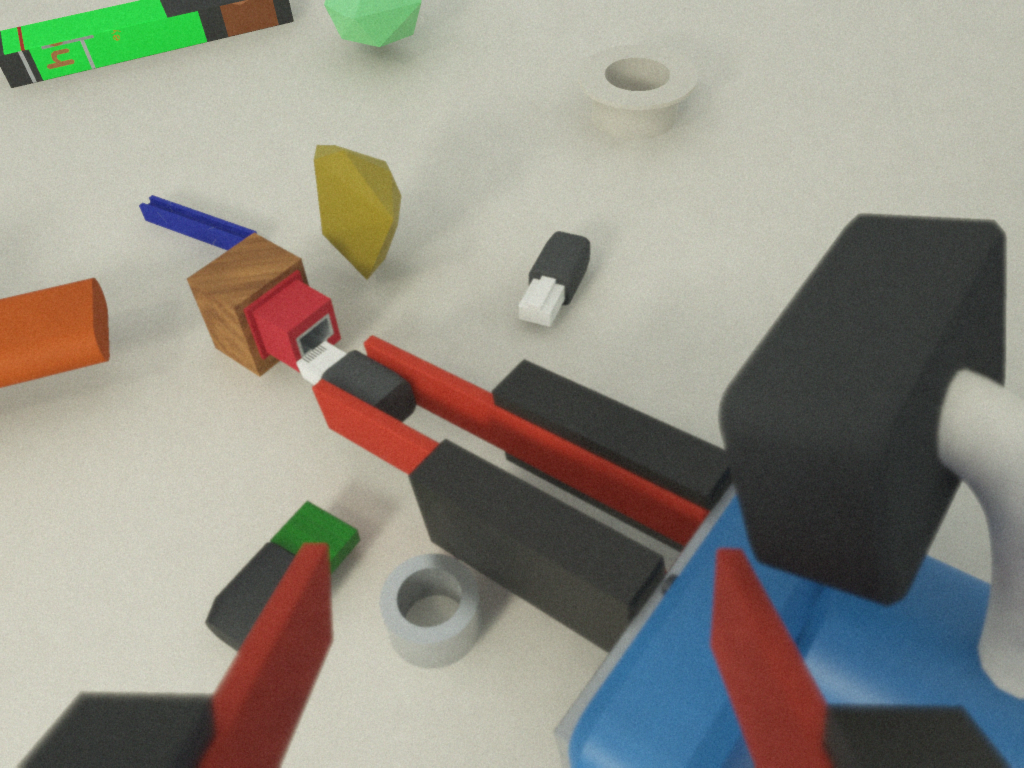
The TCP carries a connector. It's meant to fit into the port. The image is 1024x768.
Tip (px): (313, 359)
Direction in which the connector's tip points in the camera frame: [-0.73, -0.38, 0.56]

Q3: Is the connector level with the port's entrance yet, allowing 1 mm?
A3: No
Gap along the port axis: 8 mm
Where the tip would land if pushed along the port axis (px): (296, 348)

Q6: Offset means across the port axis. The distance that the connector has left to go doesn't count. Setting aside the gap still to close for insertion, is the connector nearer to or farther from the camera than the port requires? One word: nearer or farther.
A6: nearer

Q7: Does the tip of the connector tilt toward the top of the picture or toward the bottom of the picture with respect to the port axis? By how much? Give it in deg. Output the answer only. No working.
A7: Down, 0.4°

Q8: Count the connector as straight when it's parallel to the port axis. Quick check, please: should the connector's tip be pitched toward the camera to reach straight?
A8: Yes

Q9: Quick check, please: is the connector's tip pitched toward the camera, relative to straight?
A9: No

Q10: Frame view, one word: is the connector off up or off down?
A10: down

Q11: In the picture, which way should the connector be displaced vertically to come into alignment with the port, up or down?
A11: Up
